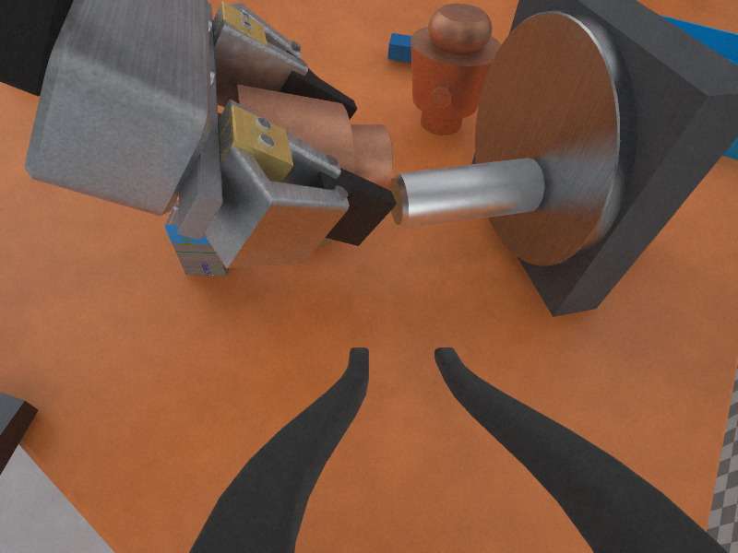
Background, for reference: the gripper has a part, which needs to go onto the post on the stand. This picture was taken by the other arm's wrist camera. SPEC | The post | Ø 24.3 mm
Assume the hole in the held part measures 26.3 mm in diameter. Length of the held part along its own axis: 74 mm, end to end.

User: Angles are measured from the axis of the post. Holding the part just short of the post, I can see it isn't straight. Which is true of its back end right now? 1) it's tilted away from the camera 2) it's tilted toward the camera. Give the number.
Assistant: 2
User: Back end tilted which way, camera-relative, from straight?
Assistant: Toward the camera.
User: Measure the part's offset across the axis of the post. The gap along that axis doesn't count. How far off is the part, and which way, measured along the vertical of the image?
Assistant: 18 mm toward the top
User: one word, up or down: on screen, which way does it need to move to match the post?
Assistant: down
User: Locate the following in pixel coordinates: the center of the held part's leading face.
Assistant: (382, 161)
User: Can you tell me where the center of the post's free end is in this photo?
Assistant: (395, 202)
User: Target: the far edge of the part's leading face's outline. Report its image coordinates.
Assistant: (372, 163)
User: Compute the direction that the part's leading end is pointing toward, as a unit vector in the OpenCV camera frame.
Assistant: [0.96, -0.10, 0.26]
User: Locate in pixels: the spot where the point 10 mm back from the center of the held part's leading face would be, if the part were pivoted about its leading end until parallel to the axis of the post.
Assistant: (359, 163)
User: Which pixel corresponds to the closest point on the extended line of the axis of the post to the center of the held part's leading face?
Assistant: (386, 203)
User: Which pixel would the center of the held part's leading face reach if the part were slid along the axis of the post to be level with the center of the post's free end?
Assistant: (391, 160)
